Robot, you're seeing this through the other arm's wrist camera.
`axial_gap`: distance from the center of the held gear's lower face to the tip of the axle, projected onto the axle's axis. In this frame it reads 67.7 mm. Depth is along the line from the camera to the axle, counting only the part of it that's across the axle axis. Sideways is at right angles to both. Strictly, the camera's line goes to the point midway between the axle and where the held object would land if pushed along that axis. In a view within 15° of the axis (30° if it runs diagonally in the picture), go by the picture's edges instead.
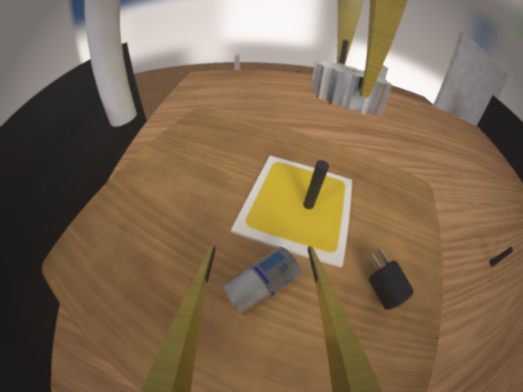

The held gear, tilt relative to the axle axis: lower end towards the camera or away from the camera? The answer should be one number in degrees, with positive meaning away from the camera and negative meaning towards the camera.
-5
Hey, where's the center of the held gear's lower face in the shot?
x=347, y=98
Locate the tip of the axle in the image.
x=322, y=164
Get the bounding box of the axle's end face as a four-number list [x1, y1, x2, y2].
[316, 160, 329, 169]
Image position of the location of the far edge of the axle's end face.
x=324, y=160
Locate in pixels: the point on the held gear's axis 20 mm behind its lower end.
x=353, y=73
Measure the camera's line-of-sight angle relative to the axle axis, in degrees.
51 deg
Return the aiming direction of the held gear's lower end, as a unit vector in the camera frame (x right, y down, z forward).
[-0.06, 0.70, 0.71]
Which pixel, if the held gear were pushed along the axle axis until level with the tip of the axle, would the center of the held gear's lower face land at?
x=326, y=165
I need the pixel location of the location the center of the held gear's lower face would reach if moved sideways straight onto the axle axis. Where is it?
x=343, y=98
